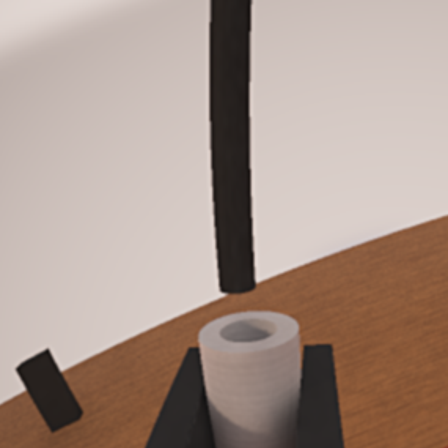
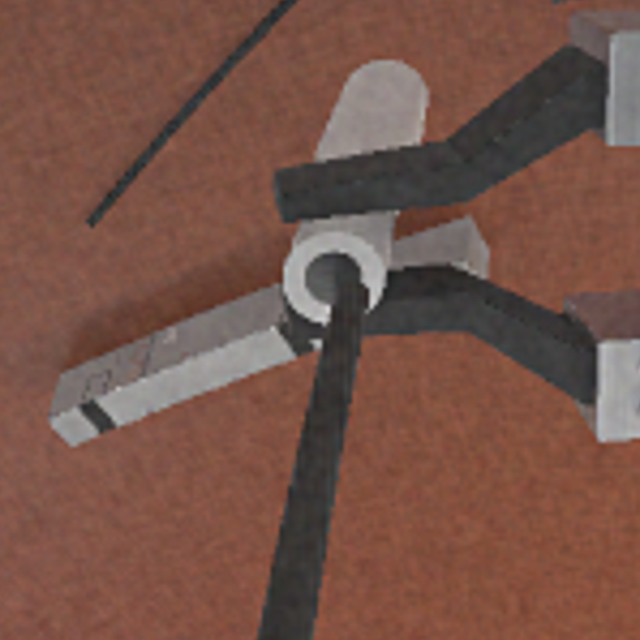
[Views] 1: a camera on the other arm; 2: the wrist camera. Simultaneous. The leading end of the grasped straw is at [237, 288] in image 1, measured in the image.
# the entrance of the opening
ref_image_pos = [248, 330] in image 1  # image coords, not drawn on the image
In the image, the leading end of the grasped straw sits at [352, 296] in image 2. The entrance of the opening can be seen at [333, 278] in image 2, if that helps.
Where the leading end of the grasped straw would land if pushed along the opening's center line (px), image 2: [356, 279]
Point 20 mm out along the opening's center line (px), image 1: [239, 183]
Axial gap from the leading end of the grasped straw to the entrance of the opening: 7 mm
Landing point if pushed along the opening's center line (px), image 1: [242, 339]
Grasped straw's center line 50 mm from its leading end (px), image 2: [319, 456]
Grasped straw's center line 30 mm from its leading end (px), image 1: [229, 44]
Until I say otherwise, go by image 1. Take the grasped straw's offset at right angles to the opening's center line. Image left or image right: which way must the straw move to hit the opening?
Image right
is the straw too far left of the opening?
yes
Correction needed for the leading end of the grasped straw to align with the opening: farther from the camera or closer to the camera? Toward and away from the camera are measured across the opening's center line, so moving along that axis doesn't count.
Farther
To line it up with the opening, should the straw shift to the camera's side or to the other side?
the other side
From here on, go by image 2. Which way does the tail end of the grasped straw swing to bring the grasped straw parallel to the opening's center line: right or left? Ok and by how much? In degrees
0°
